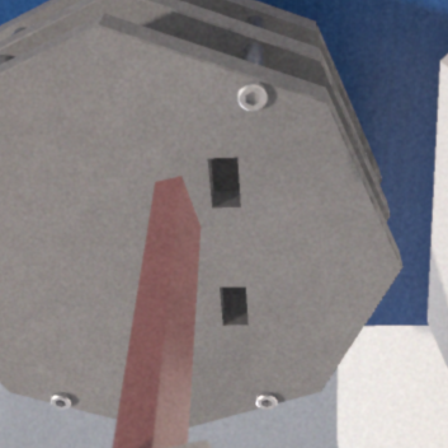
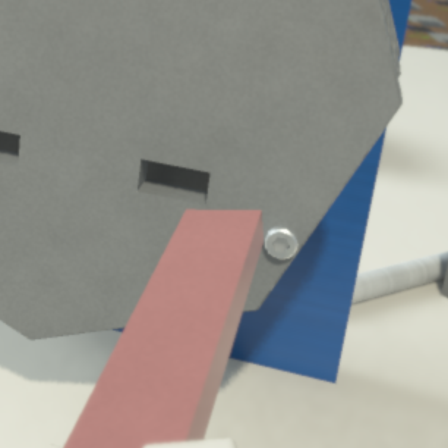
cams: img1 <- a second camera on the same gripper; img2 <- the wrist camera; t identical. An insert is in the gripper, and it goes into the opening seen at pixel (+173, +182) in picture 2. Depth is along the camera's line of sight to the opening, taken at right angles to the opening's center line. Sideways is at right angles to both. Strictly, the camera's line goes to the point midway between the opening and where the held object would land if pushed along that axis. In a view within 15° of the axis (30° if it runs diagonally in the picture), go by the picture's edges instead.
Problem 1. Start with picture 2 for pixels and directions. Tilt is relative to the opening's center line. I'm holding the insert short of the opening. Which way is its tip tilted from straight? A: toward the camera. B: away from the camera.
A

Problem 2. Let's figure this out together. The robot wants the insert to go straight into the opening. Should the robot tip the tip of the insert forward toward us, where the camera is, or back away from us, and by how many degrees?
Back away from us, 2 degrees.

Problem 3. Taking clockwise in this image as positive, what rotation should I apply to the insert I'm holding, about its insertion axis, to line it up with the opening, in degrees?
+12°

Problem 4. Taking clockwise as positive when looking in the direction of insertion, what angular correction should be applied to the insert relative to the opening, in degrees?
12°

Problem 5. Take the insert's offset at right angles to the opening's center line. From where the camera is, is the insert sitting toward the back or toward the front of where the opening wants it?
front

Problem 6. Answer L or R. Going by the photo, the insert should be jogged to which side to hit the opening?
L

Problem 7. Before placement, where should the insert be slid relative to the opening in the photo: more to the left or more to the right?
It should be slid more to the left.

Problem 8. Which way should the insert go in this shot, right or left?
It should go left.
